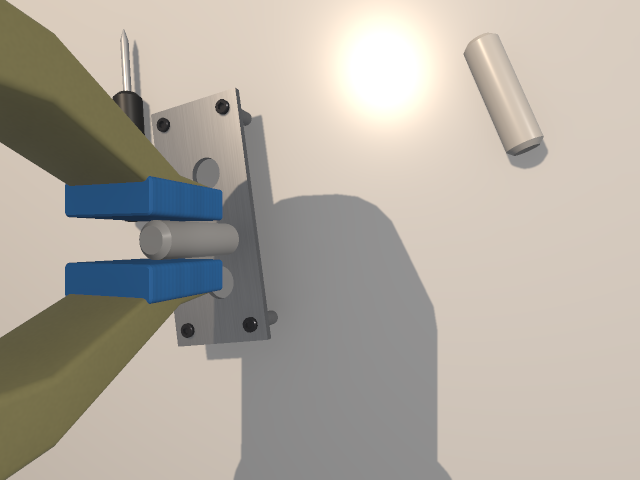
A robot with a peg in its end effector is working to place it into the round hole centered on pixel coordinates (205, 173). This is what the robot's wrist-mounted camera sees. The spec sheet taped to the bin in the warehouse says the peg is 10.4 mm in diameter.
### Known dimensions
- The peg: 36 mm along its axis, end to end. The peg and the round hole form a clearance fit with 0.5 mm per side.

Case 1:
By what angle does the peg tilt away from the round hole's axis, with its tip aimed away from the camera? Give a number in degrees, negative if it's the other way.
1
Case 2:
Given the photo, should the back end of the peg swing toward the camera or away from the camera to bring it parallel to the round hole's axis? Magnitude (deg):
away, 1°
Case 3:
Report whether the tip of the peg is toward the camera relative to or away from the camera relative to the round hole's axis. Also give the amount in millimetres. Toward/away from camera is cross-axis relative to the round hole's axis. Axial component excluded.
toward, 14 mm
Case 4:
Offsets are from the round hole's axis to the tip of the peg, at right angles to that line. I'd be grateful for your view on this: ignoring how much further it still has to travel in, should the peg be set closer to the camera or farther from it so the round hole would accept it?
farther
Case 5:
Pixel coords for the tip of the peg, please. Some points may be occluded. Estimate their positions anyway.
(227, 239)
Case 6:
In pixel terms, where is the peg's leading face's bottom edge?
(226, 250)
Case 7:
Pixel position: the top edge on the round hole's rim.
(207, 157)
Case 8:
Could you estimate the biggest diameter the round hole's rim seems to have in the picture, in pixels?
33 px
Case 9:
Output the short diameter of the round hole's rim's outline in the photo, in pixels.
27 px
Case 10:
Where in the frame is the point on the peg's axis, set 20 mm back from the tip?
(189, 239)
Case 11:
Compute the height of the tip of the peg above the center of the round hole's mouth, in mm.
3 mm
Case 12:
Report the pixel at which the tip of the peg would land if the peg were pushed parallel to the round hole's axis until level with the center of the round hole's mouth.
(233, 239)
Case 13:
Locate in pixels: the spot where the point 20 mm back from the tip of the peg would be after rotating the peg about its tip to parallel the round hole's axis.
(188, 238)
